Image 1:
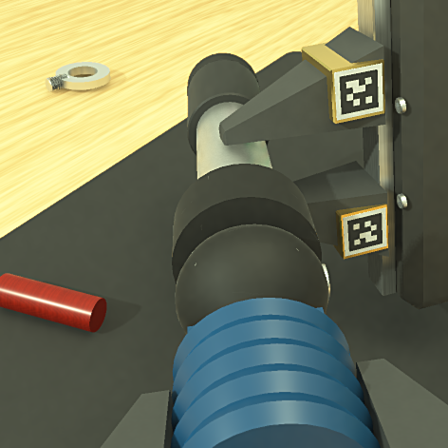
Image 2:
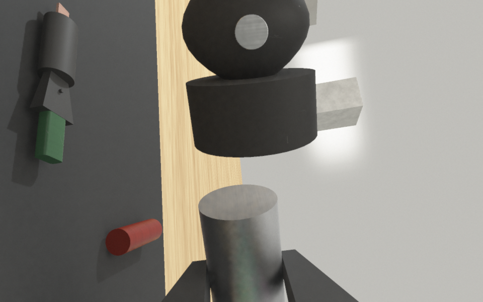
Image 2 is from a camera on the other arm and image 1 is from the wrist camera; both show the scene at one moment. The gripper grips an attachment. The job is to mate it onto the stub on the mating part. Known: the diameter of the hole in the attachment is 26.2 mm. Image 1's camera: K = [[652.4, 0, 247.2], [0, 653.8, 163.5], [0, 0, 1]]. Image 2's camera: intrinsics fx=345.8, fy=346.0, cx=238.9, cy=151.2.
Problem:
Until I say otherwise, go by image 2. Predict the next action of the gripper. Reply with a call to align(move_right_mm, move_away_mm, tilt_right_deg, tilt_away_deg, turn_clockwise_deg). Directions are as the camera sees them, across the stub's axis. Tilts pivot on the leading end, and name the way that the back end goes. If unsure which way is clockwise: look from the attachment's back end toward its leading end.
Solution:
align(-7.0, -0.2, 0, 0, 0)
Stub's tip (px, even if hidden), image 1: (240, 211)
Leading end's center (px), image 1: (242, 224)
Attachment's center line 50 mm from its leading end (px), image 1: (261, 360)
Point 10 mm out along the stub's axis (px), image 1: (242, 229)
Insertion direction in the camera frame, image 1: [-0.08, -0.43, 0.90]
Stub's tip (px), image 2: (237, 200)
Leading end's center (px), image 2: (255, 137)
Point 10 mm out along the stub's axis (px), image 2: (234, 169)
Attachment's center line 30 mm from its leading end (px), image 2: (245, 27)
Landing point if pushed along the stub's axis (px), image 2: (260, 197)
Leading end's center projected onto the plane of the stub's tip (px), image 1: (237, 189)
